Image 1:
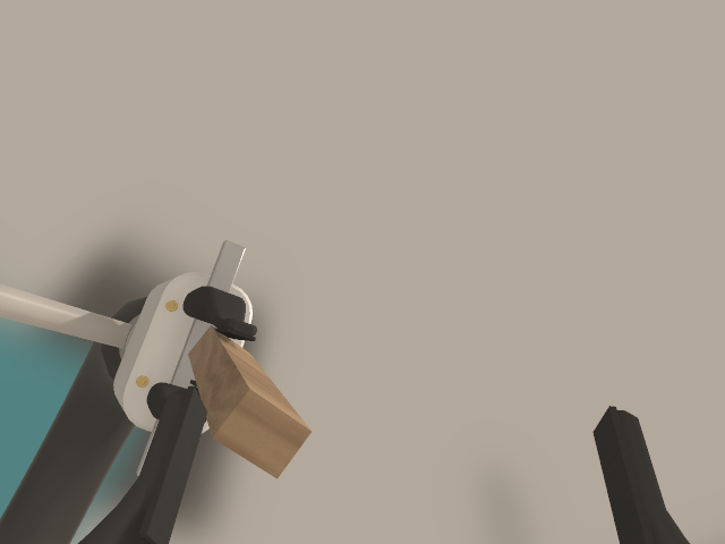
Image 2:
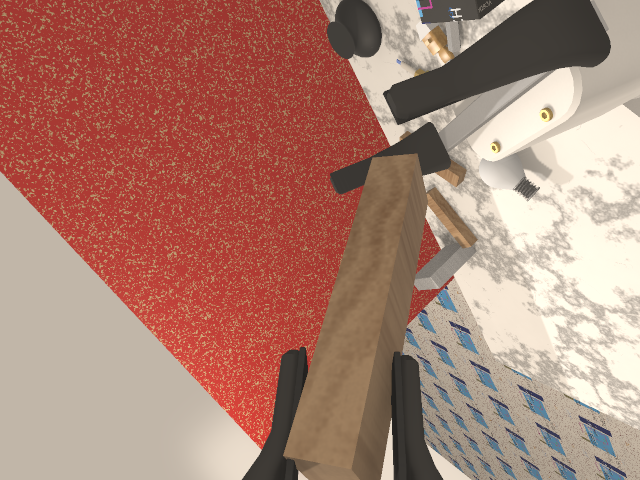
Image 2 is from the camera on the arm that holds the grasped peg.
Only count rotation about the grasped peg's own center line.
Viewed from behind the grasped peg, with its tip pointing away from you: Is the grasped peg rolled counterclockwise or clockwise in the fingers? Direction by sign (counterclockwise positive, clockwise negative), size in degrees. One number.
17
